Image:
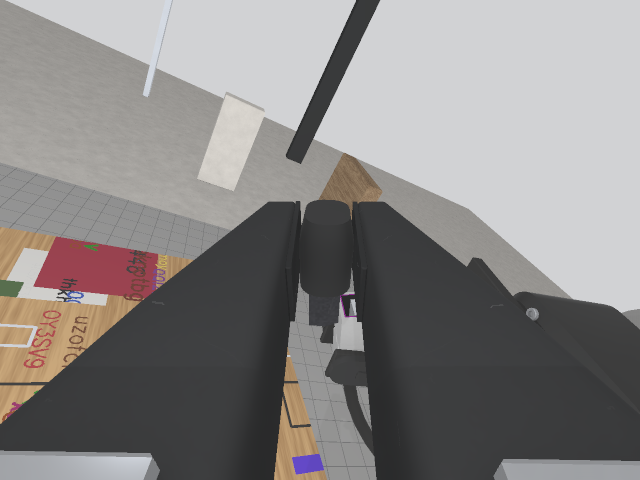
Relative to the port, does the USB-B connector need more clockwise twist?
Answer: No.
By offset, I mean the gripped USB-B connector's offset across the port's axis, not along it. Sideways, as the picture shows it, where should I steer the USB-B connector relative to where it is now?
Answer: Further right
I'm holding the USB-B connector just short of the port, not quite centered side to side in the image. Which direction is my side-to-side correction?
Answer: Rightward.
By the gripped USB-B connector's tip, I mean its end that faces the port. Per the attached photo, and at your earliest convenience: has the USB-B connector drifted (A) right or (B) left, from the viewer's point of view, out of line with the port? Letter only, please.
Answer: B
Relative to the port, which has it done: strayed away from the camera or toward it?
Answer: toward
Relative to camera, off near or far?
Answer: Near
